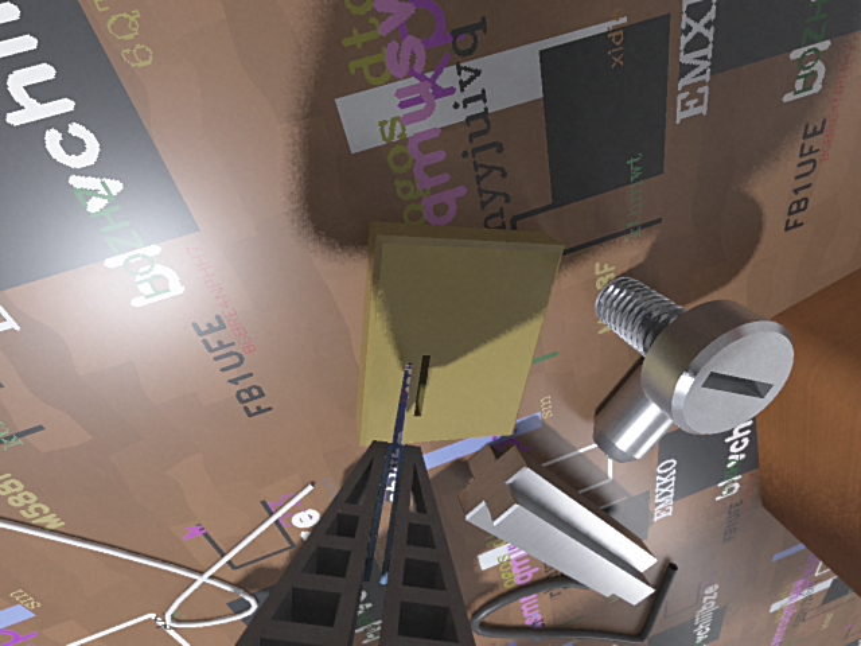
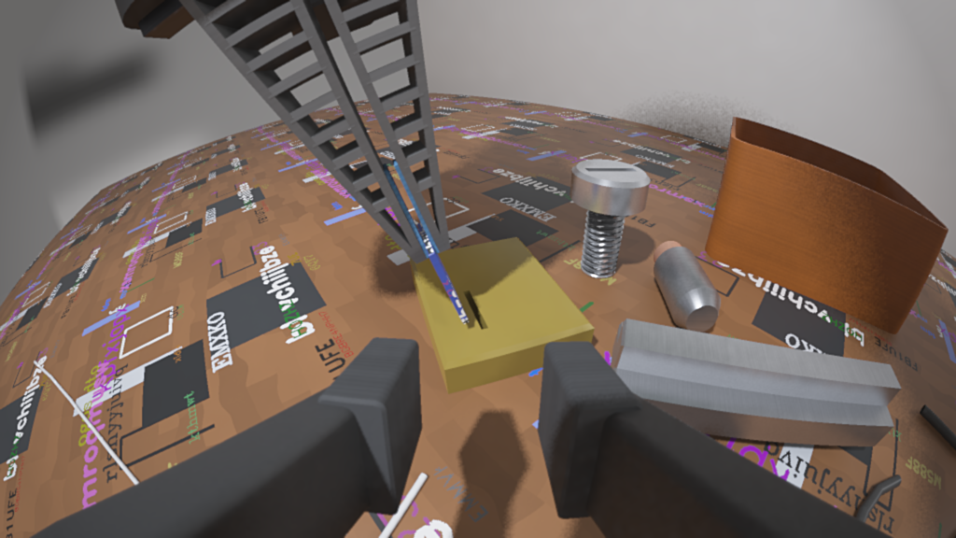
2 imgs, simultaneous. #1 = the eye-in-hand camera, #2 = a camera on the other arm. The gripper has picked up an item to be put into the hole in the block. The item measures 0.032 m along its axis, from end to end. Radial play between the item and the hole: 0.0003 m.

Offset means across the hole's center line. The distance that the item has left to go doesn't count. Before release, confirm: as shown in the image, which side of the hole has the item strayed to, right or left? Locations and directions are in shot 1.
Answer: Left

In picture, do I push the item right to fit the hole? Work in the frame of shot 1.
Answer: Yes

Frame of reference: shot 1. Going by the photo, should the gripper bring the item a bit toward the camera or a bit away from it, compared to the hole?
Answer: A bit away from the camera, 2.7 mm.

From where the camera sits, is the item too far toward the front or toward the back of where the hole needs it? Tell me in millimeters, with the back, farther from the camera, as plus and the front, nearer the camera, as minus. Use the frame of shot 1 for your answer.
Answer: -2.7 mm

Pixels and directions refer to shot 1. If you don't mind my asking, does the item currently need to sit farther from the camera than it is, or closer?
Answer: farther

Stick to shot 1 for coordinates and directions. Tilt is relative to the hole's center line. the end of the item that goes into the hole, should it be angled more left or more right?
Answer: left

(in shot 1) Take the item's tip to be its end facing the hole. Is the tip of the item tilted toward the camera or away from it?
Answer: away

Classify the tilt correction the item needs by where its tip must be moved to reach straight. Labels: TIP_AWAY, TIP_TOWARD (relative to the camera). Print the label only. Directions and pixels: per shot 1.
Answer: TIP_TOWARD

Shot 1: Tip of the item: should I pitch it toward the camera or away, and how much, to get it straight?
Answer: Toward, 7°
